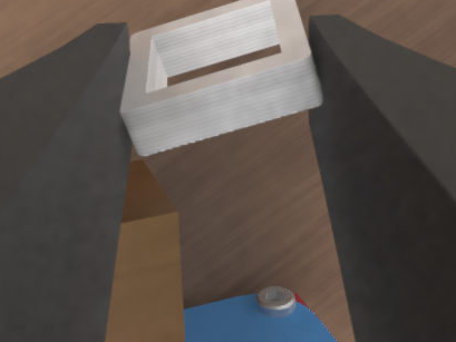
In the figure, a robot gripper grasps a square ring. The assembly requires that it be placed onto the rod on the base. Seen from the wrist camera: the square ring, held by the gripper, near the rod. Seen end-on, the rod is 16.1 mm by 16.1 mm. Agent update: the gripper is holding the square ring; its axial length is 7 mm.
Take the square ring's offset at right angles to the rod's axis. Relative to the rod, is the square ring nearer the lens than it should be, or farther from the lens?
Farther

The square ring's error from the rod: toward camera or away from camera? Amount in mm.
Away from camera, 4 mm.

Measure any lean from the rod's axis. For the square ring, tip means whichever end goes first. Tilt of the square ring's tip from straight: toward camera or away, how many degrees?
Away, 5°

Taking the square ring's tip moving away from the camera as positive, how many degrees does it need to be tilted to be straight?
-5°

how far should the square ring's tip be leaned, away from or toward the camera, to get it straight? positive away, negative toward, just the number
-5°

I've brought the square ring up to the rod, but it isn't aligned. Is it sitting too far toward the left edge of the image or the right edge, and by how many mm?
The right edge, 17 mm

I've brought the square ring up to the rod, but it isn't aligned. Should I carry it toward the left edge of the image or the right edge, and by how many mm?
The left edge, 17 mm

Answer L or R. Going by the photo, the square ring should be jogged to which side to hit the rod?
L

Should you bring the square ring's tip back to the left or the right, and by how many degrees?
The left, 16°

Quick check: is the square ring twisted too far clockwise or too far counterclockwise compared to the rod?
clockwise

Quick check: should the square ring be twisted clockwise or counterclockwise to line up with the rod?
counterclockwise

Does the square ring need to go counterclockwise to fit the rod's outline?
Yes
